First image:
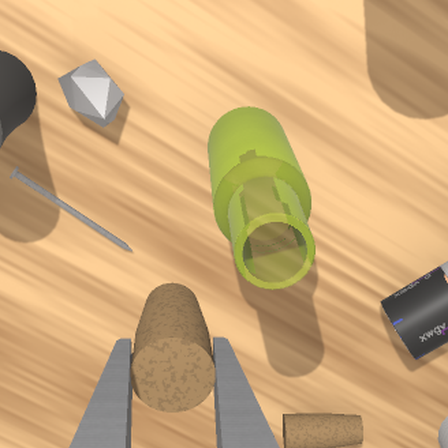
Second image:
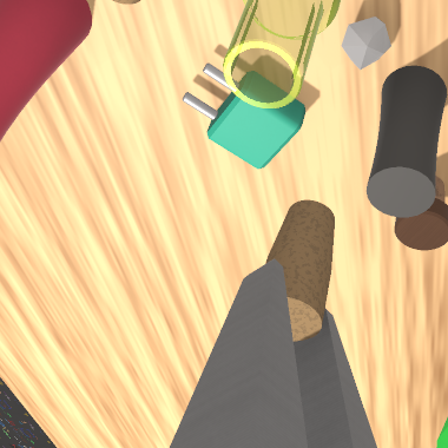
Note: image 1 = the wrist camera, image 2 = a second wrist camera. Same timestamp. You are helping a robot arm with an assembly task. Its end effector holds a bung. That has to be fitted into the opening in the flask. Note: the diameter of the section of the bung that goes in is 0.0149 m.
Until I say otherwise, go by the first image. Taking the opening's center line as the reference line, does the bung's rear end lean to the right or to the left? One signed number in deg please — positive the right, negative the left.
1
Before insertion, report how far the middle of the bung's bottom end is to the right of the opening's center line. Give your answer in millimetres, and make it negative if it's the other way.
-24.9
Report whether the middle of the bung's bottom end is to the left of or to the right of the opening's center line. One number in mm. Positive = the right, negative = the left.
-24.9
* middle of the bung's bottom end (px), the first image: [171, 307]
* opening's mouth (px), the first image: [274, 252]
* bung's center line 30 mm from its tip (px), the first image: [172, 373]
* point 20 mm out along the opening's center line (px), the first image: [283, 284]
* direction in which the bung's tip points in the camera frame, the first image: [-0.04, -0.47, 0.88]
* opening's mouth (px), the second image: [262, 76]
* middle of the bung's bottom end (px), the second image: [311, 217]
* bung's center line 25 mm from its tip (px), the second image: [291, 297]
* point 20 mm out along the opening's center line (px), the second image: [244, 129]
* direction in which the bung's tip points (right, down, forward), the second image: [0.17, -0.78, 0.61]
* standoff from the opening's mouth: 27.7 mm
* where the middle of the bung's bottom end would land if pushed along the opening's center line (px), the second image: [328, 142]
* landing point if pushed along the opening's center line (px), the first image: [173, 261]
